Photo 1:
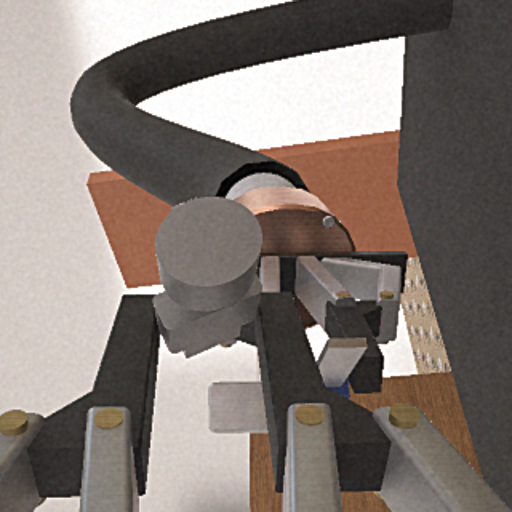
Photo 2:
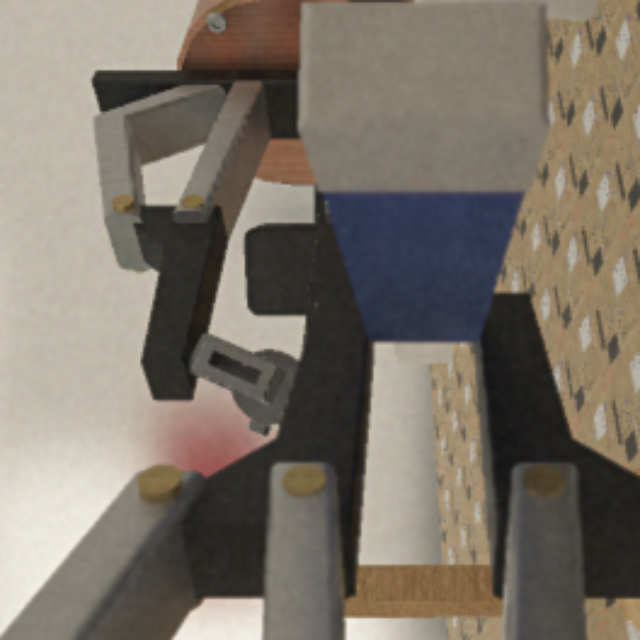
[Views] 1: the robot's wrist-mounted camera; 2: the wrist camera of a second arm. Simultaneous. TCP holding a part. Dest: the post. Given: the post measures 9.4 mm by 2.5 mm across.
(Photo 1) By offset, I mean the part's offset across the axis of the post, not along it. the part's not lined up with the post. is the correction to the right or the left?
to the right

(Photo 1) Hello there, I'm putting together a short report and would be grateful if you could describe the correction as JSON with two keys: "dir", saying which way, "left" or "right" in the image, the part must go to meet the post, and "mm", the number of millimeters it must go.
{"dir": "right", "mm": 33}

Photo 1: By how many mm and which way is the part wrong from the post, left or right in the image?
33 mm left

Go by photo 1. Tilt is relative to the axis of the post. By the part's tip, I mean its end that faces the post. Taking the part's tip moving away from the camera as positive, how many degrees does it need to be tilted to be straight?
-2°

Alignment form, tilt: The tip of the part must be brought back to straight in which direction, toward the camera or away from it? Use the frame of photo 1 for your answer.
The tip must be brought back 2° toward the camera.

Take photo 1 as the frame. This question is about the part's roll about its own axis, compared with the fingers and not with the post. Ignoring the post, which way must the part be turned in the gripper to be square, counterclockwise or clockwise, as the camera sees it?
It must be turned clockwise in the gripper.

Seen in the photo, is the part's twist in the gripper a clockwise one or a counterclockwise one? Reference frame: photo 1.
It's a counterclockwise twist.

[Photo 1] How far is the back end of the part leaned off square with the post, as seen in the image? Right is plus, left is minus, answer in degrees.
2°

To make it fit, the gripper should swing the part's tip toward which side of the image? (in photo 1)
Right

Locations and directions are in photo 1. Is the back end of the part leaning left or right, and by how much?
Right, 2°

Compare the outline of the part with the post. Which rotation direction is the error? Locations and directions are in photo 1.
Counterclockwise
